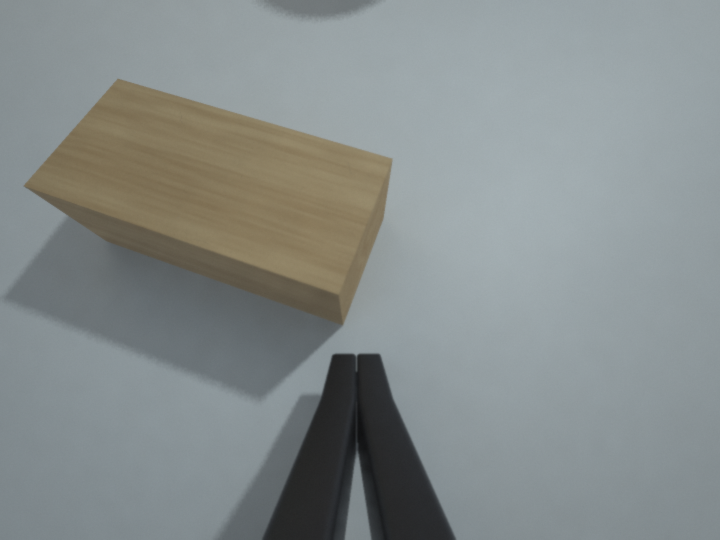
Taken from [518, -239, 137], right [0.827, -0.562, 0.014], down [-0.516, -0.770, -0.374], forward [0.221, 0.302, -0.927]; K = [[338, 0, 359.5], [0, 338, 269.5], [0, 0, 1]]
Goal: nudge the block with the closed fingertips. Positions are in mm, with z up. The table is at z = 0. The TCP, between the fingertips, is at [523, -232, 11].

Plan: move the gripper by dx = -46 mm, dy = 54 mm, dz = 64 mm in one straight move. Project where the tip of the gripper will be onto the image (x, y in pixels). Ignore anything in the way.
[18, 254]

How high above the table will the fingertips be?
75 mm

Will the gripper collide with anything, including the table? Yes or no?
No

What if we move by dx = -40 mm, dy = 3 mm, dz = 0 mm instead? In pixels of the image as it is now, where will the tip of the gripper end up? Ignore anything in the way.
[252, 441]

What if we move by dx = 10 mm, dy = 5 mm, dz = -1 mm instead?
[372, 352]

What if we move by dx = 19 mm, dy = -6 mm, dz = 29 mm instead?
[424, 349]

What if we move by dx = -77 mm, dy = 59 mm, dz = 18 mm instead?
[46, 354]
